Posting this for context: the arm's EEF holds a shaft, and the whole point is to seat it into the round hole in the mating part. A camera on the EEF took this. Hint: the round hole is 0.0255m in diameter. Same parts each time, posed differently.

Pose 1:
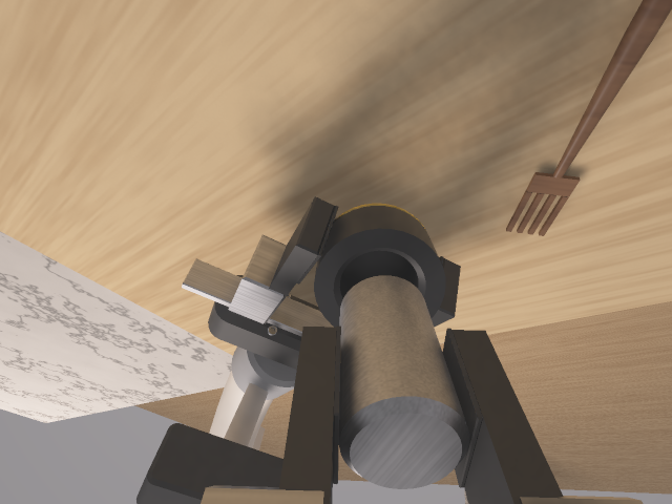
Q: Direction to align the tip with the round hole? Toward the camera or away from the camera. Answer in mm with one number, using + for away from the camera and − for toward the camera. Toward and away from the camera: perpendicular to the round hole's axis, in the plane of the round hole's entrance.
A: -0.1
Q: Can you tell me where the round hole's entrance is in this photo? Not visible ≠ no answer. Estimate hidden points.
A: (379, 289)
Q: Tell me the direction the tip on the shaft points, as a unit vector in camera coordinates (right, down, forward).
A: [0.01, -0.44, 0.90]
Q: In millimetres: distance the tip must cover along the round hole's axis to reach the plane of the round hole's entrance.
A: 11.1 mm

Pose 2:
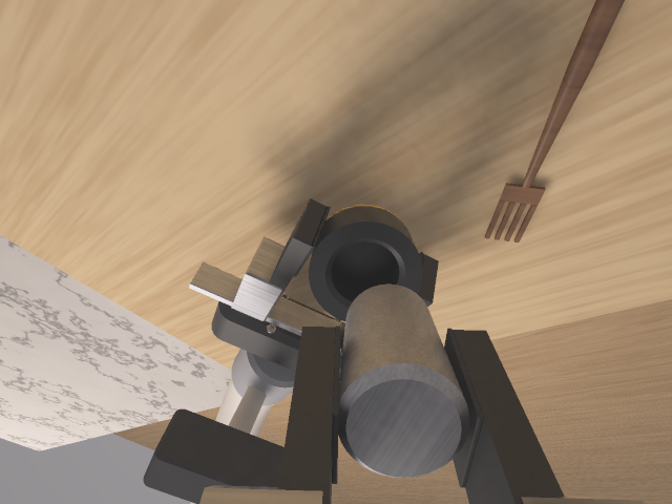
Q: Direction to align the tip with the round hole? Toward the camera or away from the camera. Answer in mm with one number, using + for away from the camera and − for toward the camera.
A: -1.8
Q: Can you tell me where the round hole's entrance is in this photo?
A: (365, 276)
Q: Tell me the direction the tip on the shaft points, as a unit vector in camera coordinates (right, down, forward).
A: [0.07, -0.25, 0.97]
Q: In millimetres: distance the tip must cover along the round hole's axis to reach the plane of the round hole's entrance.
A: 29.9 mm
